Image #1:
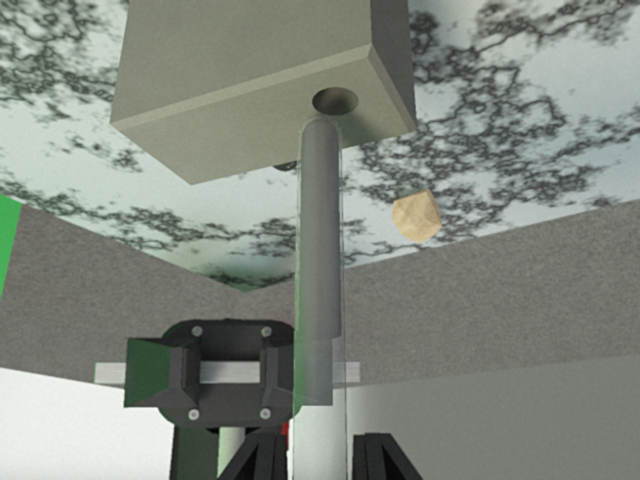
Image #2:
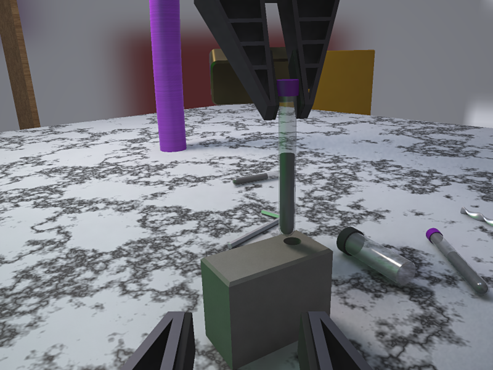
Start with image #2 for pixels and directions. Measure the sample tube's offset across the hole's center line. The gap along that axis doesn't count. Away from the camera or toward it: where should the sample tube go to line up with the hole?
Away from it
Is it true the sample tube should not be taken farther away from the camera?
No
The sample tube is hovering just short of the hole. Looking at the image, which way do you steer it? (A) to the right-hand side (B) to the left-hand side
A
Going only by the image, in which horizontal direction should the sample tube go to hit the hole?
Rightward
